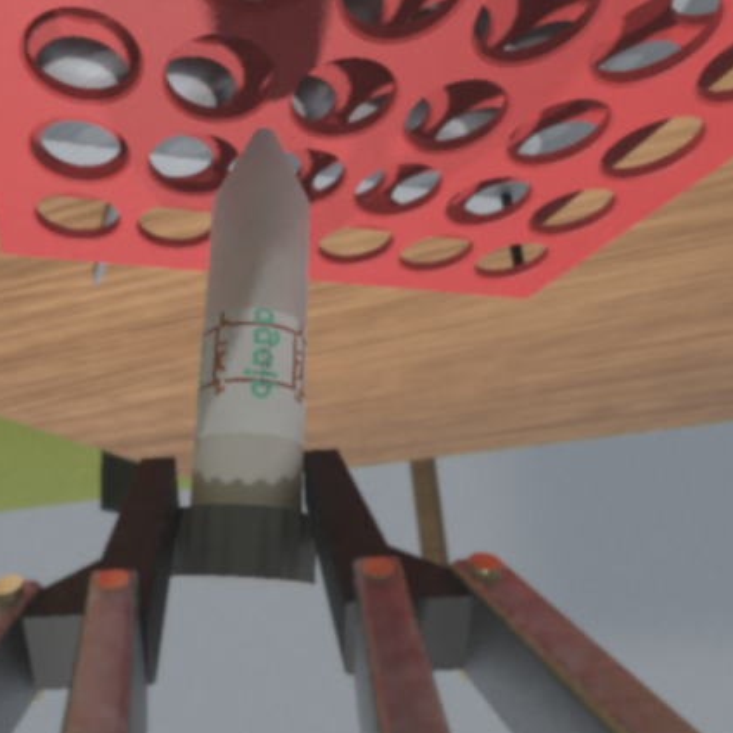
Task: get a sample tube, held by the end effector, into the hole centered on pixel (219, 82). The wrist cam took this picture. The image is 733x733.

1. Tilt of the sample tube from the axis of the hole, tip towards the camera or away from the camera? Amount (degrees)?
away, 1 degree
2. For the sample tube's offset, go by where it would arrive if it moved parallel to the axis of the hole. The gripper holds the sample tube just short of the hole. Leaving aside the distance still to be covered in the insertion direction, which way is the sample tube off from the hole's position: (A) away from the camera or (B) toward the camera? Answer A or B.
A
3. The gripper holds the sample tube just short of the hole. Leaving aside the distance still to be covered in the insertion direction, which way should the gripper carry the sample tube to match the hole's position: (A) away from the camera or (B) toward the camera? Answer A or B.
B
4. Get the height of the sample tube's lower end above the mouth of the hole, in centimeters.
1.2 cm
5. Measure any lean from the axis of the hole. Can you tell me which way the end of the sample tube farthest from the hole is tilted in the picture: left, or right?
Left
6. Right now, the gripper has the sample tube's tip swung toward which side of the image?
Right
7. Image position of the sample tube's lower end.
(264, 136)
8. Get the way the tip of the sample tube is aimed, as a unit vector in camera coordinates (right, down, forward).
[0.05, -0.95, 0.30]
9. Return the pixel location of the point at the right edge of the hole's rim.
(274, 78)
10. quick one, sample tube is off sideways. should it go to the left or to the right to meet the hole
to the left
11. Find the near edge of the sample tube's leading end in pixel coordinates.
(264, 127)
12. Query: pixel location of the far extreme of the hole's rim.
(223, 121)
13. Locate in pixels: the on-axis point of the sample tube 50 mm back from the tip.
(255, 315)
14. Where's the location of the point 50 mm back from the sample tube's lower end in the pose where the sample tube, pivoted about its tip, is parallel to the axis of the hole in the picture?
(276, 316)
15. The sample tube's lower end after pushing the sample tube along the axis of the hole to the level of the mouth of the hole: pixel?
(262, 98)
